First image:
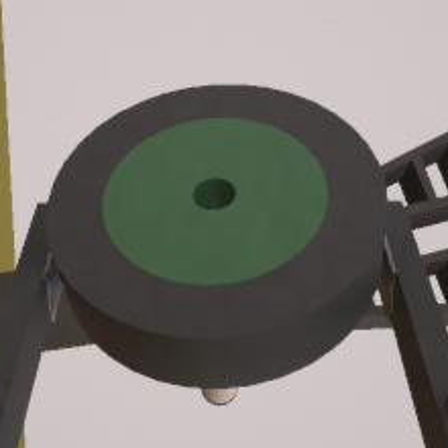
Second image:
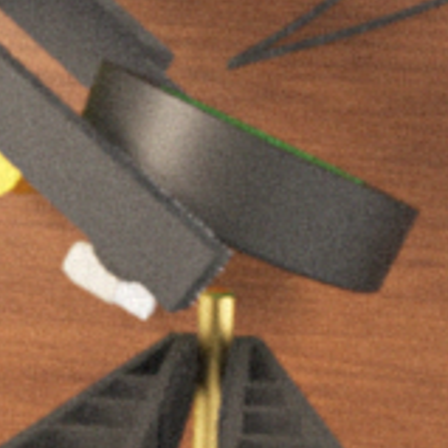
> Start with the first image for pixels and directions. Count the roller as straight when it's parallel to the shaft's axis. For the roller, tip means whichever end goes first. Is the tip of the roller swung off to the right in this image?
Yes.

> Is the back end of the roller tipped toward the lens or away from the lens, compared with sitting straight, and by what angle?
Away from the lens, 20°

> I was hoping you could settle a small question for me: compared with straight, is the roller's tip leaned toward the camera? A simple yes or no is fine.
Yes

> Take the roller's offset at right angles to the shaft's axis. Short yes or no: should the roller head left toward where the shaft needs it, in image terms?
No

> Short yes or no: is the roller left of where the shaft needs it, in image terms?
Yes

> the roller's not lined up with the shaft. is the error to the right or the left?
to the left
